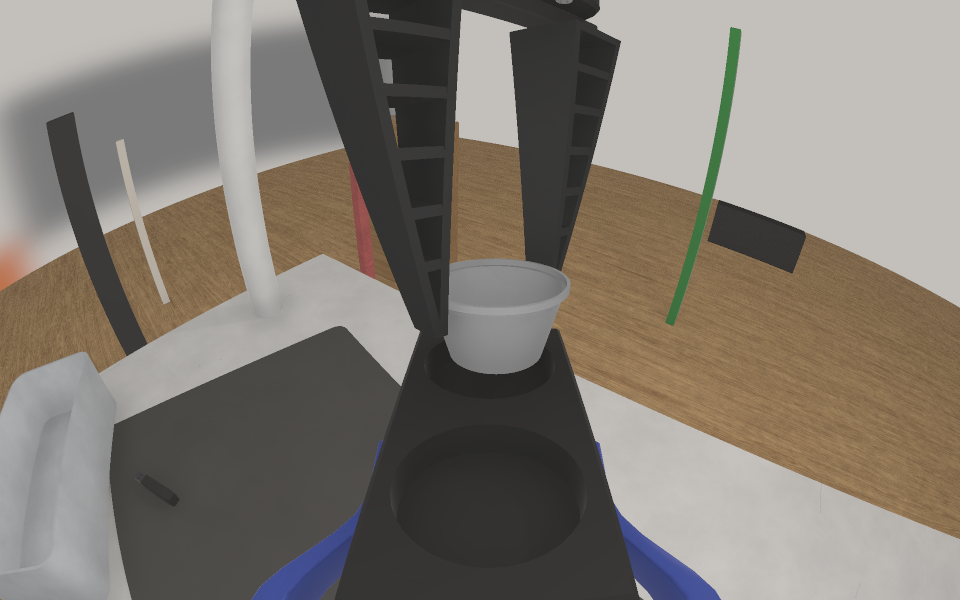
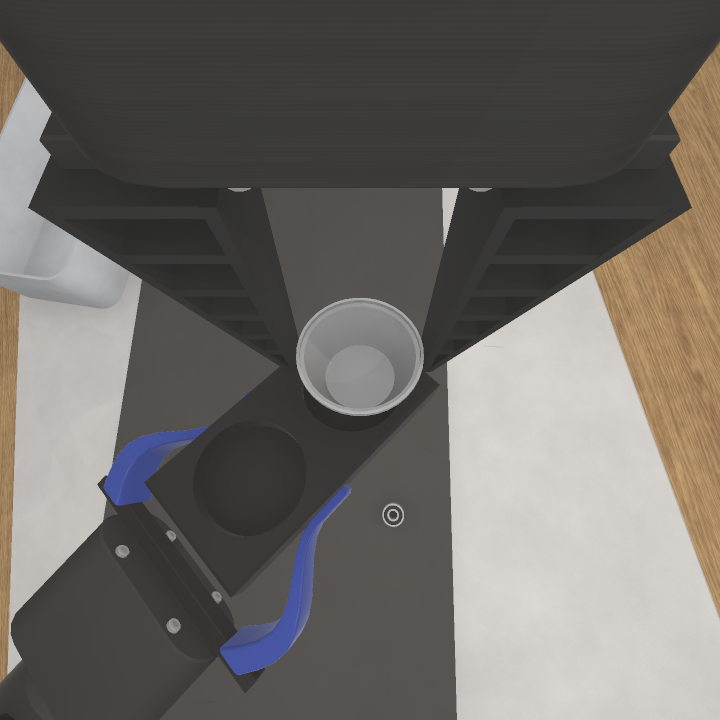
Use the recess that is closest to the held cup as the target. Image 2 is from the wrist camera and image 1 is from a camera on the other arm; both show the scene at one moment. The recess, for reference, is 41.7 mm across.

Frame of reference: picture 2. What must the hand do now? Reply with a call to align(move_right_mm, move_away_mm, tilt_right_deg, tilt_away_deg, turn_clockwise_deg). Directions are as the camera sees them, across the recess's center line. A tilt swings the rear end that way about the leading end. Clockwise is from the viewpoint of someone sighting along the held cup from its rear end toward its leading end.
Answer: align(-3.3, -0.5, 0, 0, 0)
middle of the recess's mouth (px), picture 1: x=489, y=360
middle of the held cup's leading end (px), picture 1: x=495, y=349
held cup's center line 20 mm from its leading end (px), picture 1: x=496, y=291
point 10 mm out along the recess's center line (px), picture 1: x=489, y=332
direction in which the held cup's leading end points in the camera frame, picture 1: [0.01, 0.93, 0.37]
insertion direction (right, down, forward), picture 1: [0.01, 0.93, 0.37]
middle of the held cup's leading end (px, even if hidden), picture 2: x=359, y=377
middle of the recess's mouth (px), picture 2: x=351, y=380
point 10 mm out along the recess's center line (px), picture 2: x=351, y=371
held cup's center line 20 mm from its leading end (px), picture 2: x=359, y=357
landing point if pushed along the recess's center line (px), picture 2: x=359, y=379
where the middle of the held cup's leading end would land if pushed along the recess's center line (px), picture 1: x=495, y=356
